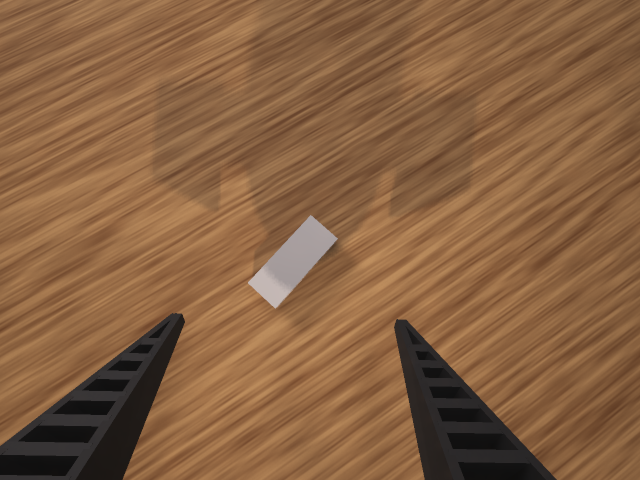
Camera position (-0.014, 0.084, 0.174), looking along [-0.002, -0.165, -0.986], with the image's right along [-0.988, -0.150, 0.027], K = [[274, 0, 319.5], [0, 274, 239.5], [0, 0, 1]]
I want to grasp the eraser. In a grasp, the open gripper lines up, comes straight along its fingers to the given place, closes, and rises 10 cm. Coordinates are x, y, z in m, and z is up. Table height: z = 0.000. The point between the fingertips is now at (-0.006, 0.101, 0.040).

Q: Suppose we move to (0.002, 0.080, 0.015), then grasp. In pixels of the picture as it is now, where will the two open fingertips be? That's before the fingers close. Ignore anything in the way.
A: (198, 271) and (372, 276)

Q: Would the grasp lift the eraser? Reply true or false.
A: false

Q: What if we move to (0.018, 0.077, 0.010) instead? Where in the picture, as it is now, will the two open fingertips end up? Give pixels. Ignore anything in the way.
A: (176, 264) and (345, 269)

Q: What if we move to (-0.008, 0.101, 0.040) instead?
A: (187, 318) and (399, 323)

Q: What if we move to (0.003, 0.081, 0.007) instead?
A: (202, 274) and (368, 279)
